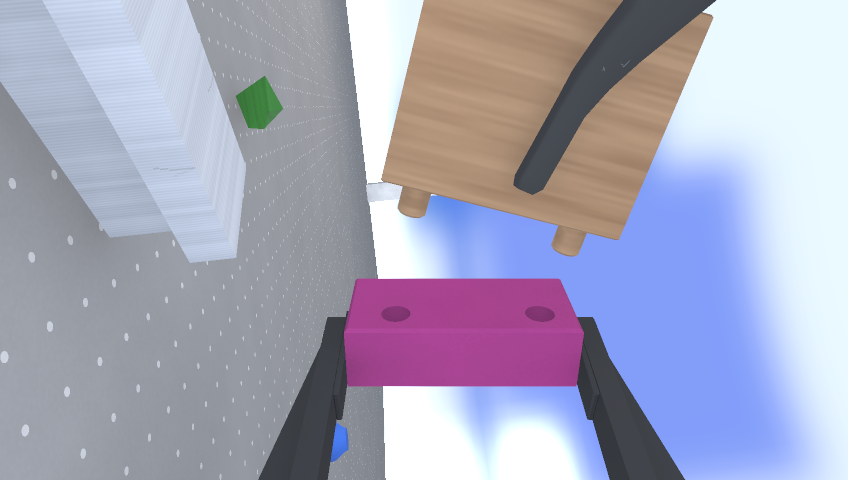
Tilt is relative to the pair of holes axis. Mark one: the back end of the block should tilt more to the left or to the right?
left
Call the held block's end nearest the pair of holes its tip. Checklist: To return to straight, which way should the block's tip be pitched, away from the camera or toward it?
The tip should be pitched 4° away from the camera.
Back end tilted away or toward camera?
away
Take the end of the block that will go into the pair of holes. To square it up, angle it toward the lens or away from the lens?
Away from the lens
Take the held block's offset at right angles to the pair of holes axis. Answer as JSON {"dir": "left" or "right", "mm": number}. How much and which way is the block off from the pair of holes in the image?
{"dir": "right", "mm": 4.0}
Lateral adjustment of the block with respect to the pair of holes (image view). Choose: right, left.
Left
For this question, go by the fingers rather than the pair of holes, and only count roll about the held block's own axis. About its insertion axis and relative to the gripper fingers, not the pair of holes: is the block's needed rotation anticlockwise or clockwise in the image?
anticlockwise
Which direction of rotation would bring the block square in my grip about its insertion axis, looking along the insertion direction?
Counterclockwise
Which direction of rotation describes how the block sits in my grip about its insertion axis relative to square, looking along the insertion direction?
Clockwise
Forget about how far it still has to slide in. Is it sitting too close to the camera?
Yes
